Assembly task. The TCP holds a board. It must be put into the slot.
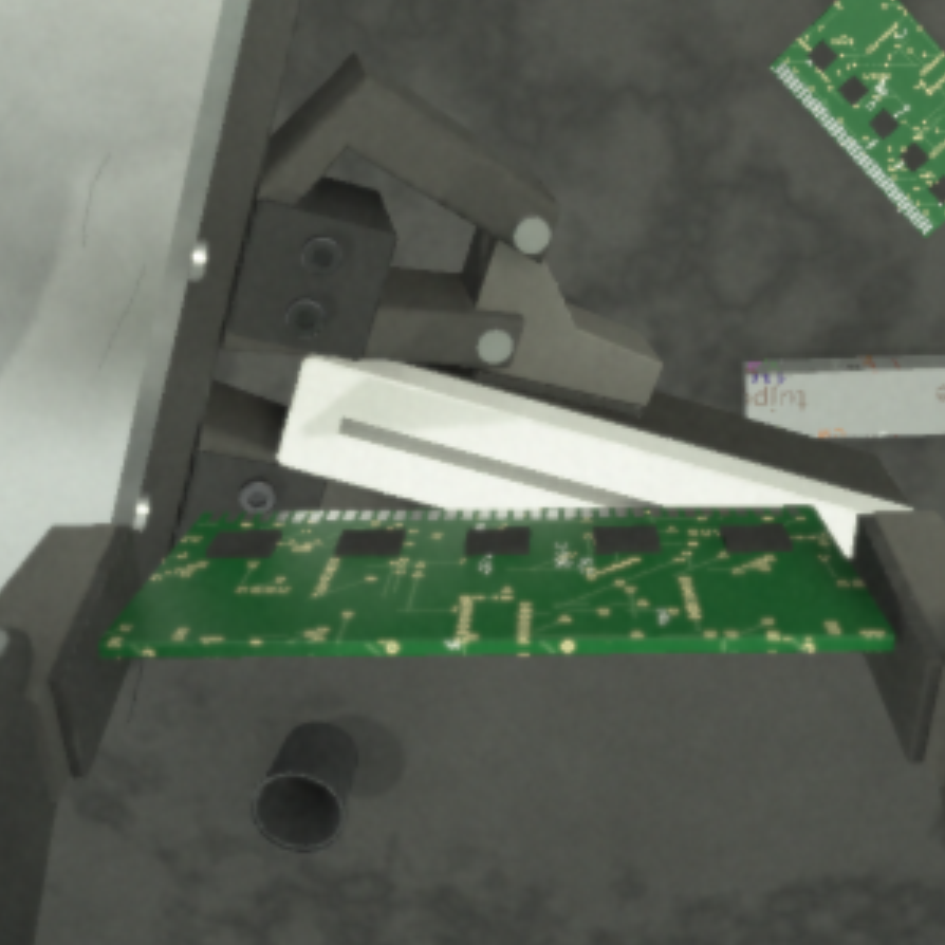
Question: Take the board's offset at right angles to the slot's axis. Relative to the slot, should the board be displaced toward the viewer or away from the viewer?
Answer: Away from the viewer
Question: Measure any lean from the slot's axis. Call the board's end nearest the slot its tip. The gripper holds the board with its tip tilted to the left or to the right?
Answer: The tip is tilted to the right.
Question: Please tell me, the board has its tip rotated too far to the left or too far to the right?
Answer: Too far to the right.
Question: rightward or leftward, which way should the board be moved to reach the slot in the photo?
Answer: rightward
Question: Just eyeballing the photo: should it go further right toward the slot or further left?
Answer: It should go further right.
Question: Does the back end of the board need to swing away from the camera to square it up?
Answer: Yes
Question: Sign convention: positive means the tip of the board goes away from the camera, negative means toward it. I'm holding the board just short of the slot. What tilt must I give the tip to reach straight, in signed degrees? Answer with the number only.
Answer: -10
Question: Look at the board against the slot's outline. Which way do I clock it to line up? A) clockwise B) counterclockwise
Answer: A
